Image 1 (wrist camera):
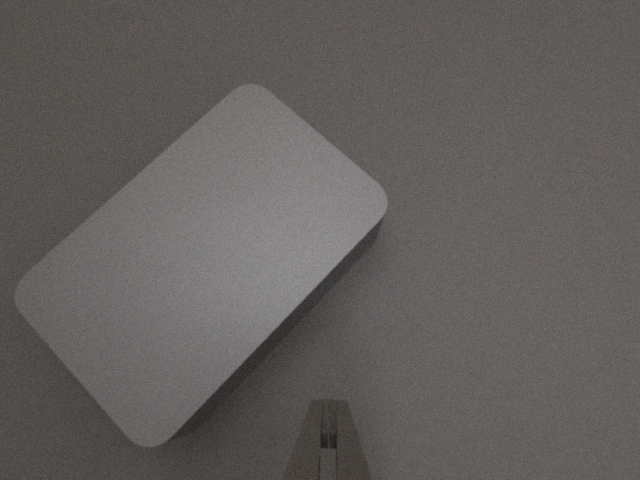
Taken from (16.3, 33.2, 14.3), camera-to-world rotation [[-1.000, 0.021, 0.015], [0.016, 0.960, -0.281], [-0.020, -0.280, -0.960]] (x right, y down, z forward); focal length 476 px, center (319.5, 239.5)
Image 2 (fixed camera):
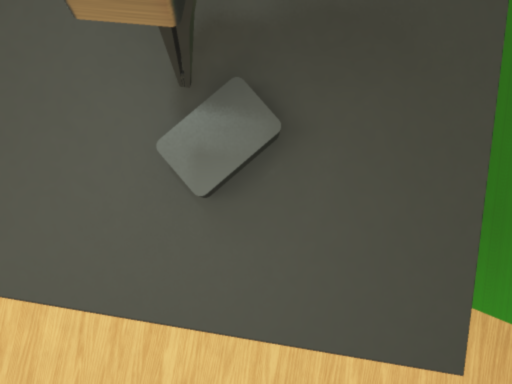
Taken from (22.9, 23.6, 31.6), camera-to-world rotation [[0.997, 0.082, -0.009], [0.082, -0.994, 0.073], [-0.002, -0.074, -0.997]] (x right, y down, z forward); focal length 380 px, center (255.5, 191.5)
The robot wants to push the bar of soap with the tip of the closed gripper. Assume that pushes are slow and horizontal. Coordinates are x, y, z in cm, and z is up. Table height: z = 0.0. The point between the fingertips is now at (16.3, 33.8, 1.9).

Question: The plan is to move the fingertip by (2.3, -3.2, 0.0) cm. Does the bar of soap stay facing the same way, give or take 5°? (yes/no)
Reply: yes

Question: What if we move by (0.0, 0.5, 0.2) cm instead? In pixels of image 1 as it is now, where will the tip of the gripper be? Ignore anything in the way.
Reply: (329, 427)

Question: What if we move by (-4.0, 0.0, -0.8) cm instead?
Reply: (483, 401)
